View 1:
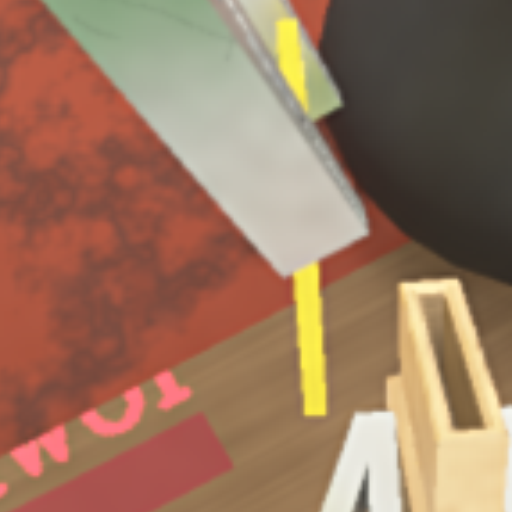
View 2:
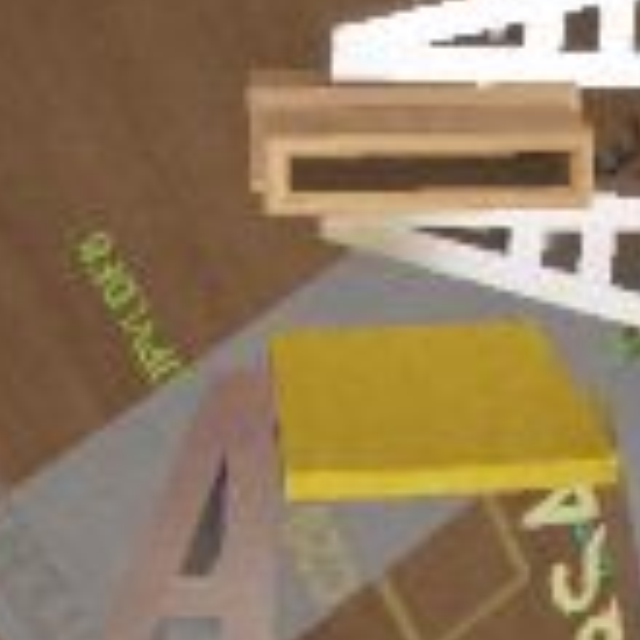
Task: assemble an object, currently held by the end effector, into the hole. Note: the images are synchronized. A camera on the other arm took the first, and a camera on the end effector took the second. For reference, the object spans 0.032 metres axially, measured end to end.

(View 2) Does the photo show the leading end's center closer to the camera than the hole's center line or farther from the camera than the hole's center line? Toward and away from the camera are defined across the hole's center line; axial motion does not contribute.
farther

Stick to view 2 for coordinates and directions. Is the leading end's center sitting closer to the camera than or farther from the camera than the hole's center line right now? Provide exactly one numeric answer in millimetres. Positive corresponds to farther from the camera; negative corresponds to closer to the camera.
13.2

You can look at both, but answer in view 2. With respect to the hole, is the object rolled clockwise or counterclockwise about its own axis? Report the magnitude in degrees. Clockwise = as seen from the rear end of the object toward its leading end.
0 degrees

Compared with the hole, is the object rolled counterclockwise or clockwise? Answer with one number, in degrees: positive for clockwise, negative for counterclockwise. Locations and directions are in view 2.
0

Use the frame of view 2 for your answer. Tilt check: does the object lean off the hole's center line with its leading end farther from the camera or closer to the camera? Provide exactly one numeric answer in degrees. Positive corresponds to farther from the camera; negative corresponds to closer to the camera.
-1

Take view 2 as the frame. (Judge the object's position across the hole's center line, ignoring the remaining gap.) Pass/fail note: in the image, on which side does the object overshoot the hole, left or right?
Left

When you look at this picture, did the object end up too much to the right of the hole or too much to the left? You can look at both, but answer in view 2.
left

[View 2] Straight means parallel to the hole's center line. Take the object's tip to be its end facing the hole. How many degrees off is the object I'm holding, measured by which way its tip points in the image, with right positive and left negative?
-2°

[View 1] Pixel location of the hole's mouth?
[449, 350]

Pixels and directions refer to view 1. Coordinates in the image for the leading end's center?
[309, 342]

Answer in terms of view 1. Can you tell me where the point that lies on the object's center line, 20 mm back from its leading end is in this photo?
[298, 177]

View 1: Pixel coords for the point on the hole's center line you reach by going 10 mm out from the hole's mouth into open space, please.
[450, 269]

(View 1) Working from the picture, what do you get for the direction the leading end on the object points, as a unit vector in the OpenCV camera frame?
[0.05, 0.86, 0.50]

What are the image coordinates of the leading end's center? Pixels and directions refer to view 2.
[401, 336]

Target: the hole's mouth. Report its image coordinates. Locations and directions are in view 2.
[431, 174]

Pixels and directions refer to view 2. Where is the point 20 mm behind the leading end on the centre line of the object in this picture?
[432, 419]

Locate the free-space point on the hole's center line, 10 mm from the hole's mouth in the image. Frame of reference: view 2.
[443, 201]

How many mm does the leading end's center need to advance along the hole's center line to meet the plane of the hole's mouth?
0.6 mm

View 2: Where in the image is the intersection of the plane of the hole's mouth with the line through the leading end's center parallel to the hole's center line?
[400, 334]

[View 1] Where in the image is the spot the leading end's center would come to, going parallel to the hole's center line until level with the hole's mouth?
[310, 347]

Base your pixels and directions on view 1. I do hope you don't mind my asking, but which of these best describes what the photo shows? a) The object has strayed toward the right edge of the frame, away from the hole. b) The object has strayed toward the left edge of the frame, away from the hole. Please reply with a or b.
b

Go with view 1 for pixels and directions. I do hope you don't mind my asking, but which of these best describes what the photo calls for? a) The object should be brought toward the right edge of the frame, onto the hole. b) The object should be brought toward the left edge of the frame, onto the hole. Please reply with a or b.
a
